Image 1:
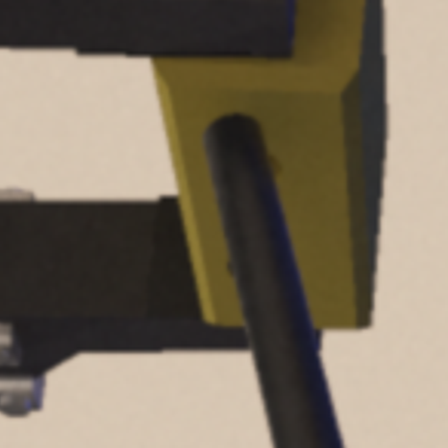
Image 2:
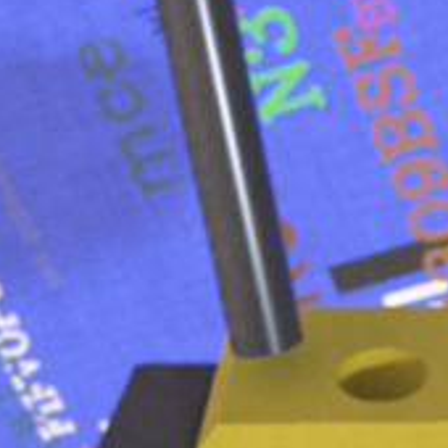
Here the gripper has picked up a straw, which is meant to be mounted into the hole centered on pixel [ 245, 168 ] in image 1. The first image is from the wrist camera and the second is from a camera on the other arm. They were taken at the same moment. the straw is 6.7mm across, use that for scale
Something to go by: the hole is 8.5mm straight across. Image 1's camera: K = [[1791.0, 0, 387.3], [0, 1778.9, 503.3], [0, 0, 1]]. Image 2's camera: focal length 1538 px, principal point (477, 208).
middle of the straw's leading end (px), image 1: (233, 136)
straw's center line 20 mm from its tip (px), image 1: (264, 266)
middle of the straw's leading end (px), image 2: (267, 345)
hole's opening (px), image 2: (382, 374)
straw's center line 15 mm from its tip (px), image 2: (234, 186)
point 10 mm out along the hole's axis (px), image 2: (377, 283)
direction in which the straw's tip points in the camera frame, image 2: [0.17, 0.96, 0.23]
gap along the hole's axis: 4 mm
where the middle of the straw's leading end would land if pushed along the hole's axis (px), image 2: (271, 376)
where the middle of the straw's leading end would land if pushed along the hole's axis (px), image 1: (236, 111)

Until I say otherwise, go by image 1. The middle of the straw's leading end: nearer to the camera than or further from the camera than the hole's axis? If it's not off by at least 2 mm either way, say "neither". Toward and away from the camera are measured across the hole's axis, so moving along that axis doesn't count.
nearer

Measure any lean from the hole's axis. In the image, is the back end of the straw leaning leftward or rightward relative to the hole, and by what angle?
Rightward, 14°

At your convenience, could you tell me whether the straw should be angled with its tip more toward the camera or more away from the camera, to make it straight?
Toward

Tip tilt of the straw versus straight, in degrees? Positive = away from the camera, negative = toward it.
+12°
